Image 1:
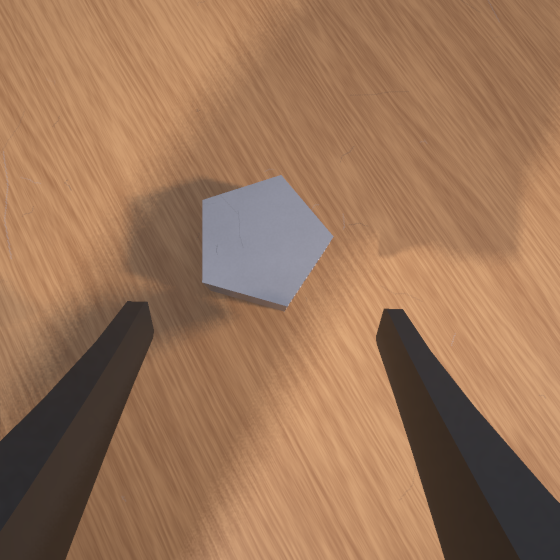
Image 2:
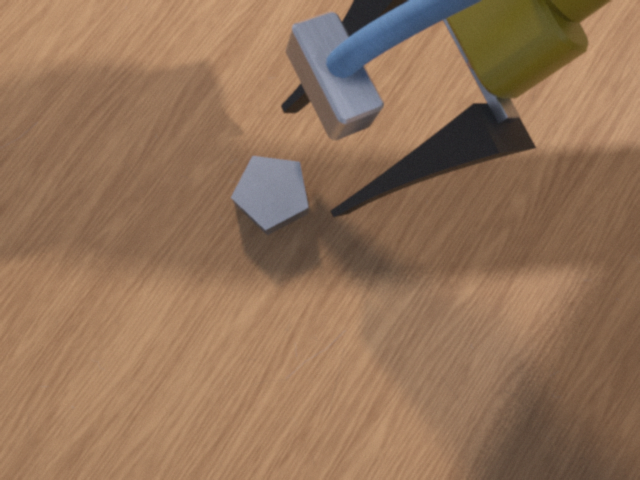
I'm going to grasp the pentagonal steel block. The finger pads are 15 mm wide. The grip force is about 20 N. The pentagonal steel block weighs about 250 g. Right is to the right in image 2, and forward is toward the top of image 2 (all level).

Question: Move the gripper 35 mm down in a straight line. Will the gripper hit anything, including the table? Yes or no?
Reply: Yes
